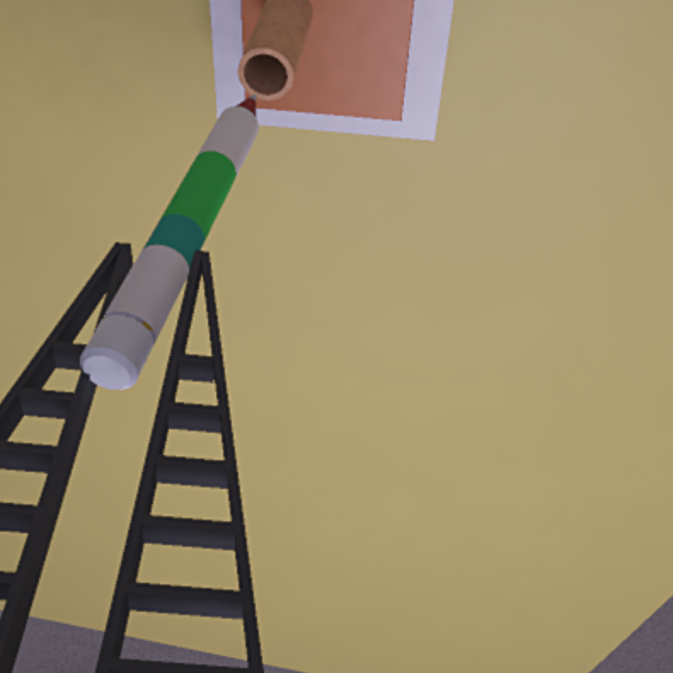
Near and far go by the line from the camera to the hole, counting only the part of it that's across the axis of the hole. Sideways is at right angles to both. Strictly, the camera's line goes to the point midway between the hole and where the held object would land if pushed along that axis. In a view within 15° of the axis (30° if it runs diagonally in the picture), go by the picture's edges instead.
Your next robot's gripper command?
Tilt the held pen's tail end 4° right, pivoting on its leading end. Move the held pen 0.8 mm right. Then slide it straight in.
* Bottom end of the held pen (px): (254, 96)
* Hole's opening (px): (265, 74)
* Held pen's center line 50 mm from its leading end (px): (195, 206)
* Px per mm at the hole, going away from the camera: 3.3
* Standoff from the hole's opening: 14.1 mm
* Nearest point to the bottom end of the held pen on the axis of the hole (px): (256, 99)
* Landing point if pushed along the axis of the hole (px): (263, 71)
